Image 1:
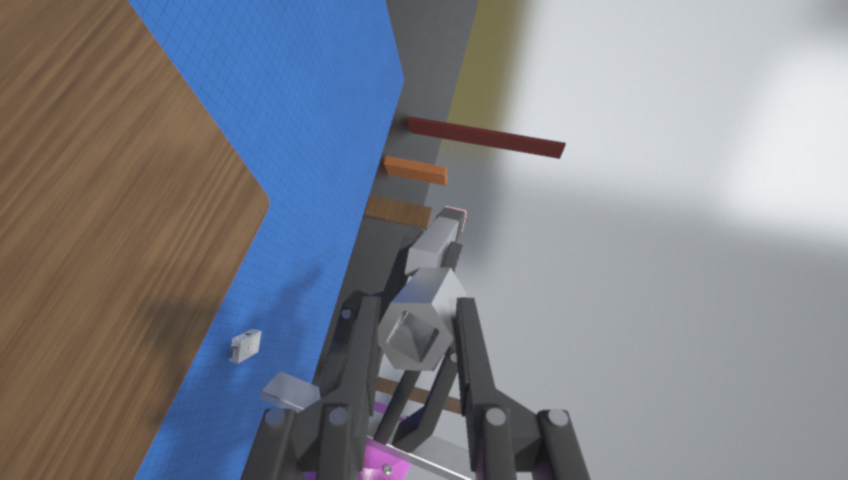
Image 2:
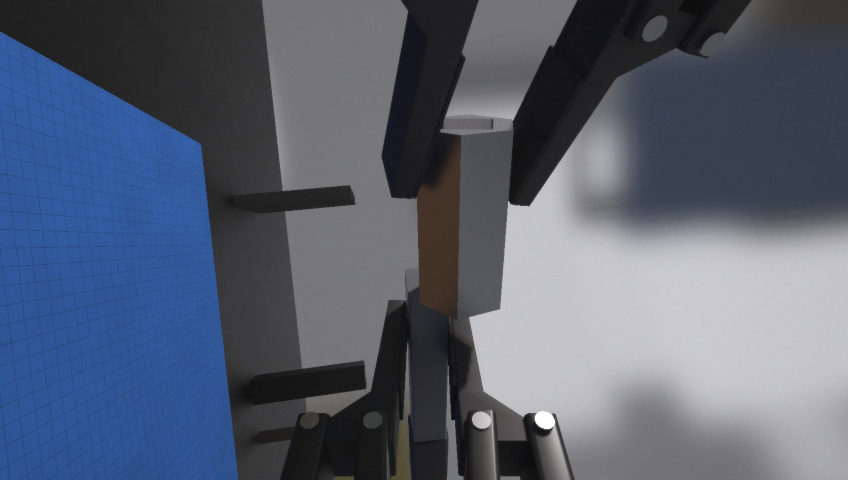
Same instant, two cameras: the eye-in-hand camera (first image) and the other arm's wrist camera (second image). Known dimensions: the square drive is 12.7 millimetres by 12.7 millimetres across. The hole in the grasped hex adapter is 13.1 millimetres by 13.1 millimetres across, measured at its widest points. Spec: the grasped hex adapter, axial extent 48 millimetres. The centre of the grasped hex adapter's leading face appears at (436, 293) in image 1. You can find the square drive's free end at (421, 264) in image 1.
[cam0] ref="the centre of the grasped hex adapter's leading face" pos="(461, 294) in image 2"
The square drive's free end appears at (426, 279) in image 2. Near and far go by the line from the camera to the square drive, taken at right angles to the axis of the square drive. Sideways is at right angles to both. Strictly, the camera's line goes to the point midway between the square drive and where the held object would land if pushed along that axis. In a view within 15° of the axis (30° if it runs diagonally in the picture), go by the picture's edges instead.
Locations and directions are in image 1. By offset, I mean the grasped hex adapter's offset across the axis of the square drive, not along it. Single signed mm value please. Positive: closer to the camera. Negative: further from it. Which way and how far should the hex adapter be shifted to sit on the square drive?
7
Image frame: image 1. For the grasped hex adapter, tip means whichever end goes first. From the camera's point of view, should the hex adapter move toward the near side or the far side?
Toward the near side.
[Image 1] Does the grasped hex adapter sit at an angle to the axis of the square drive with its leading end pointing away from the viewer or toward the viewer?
Away
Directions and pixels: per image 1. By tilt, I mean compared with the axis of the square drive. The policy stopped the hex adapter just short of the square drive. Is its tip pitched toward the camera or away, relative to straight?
Its tip is pitched away from the camera.
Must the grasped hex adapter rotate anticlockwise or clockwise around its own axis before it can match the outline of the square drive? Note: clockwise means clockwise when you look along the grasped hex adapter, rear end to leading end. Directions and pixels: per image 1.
Anticlockwise
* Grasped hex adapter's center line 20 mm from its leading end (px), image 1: (428, 308)
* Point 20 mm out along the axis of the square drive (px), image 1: (410, 280)
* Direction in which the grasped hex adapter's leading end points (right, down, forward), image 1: [0.18, -0.17, 0.97]
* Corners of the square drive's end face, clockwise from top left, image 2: (404, 269), (443, 266), (450, 289), (408, 293)
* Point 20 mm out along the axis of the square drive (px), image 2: (426, 221)
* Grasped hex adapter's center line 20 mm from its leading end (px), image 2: (462, 231)
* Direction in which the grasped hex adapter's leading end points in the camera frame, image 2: [0.01, 0.90, 0.44]
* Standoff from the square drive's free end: 1 mm
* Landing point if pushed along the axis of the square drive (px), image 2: (461, 297)
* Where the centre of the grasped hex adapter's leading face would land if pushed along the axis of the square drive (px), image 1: (436, 292)
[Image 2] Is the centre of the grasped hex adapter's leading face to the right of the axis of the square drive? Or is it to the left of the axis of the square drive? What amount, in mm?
10 mm right
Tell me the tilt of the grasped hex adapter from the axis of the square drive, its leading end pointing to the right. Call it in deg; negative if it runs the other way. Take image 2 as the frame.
1
